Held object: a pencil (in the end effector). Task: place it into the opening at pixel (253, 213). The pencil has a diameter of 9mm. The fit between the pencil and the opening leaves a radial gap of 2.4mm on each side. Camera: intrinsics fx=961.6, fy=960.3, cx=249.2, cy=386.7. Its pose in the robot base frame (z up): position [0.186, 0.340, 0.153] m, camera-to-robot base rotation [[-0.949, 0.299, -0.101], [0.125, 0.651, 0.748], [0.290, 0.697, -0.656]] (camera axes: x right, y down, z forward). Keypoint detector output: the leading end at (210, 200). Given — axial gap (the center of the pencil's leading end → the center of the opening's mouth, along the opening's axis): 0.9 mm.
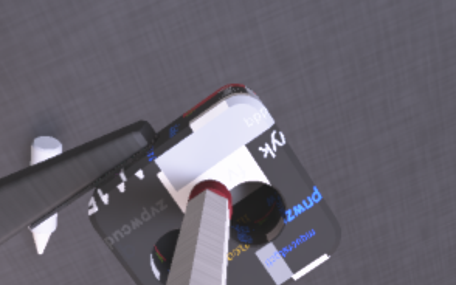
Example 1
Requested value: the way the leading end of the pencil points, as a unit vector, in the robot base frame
[-0.20, 0.44, -0.87]
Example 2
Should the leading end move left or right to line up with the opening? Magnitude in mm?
Right, 8.9 mm
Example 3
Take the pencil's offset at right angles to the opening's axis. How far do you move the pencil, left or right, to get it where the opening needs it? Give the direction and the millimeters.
8.9 mm right
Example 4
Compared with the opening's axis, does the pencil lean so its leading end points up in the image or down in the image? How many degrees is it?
0°
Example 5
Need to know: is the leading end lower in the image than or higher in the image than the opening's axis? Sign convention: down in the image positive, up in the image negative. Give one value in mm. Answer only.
-3.2
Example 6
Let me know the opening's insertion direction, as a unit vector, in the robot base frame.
[-0.14, 0.43, -0.89]
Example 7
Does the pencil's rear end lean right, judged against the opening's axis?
No
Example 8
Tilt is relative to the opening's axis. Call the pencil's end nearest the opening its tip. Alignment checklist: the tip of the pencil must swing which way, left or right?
left
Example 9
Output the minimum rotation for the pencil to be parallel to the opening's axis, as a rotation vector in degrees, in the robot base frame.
[-1, -3, -1]
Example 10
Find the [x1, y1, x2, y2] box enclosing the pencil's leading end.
[193, 183, 227, 216]
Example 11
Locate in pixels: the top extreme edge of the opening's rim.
(253, 180)
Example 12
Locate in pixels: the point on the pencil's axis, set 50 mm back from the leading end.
(200, 263)
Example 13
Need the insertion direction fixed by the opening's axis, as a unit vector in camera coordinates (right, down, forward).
[-0.07, -0.39, 0.92]
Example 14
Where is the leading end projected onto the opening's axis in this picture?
(253, 214)
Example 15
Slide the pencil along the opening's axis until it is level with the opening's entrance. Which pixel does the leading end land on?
(210, 199)
